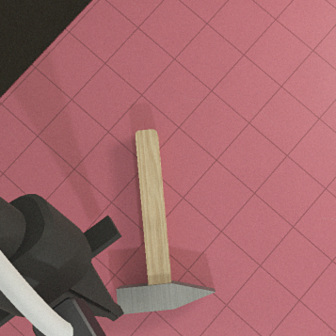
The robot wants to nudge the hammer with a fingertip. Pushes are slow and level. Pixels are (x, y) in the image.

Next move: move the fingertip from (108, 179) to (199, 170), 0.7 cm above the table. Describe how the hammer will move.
It slides, and turns clockwise by about 30° (seen from above).
